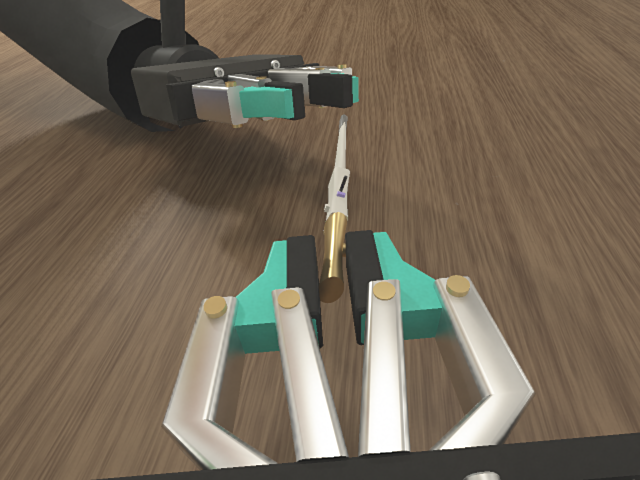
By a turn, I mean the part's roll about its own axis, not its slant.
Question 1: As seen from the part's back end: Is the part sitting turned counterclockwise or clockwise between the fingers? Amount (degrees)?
Clockwise, 18°
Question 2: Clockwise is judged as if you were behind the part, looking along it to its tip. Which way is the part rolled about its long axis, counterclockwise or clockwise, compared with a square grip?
Clockwise
